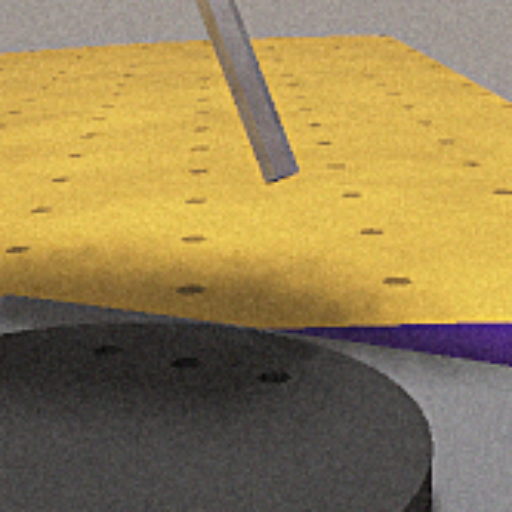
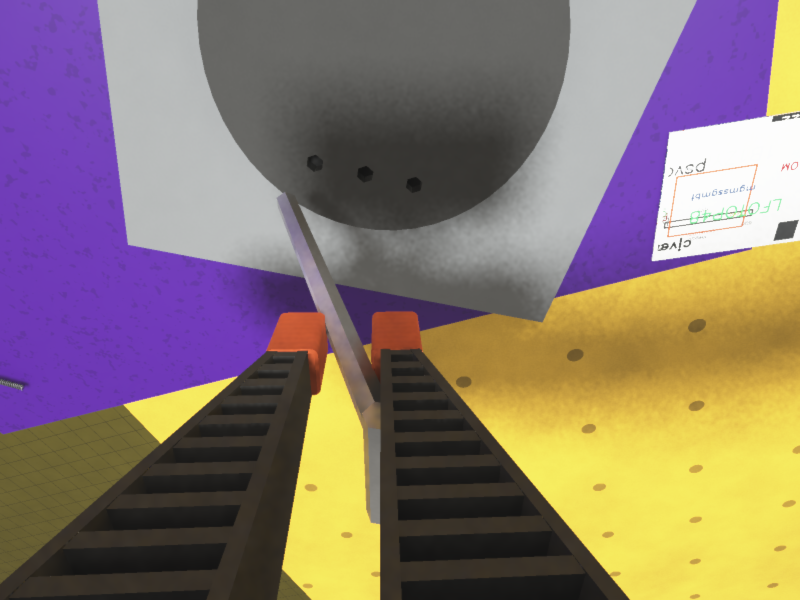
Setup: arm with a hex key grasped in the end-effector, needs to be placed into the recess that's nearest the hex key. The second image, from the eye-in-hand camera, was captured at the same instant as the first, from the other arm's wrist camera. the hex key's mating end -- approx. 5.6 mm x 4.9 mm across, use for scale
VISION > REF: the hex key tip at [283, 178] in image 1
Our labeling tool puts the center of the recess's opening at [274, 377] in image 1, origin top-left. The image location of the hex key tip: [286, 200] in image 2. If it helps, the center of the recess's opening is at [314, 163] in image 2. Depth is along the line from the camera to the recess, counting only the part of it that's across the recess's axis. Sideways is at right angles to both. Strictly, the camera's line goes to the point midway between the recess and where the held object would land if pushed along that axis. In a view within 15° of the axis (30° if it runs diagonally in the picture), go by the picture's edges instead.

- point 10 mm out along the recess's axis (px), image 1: [272, 318]
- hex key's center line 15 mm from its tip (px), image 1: [248, 87]
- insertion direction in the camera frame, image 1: [0.01, 0.90, 0.44]
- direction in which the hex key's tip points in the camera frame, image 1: [0.35, 0.91, 0.24]
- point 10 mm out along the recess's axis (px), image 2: [309, 173]
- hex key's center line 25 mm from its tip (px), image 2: [306, 248]
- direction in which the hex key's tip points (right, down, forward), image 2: [-0.37, -0.61, 0.70]
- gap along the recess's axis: 32.7 mm
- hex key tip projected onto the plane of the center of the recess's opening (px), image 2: [307, 162]
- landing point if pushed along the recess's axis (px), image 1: [288, 379]
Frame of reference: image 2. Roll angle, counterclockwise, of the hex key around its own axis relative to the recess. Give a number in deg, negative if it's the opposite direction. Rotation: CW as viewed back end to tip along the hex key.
+11
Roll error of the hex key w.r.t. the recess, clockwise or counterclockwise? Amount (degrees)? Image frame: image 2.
11° counterclockwise
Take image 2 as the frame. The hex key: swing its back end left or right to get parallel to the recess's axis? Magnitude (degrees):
22° left
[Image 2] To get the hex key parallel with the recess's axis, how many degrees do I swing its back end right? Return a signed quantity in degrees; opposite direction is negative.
-22
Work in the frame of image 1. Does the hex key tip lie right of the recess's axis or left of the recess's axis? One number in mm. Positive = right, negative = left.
+2.2
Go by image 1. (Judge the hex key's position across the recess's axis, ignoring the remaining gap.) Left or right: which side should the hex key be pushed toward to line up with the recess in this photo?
left
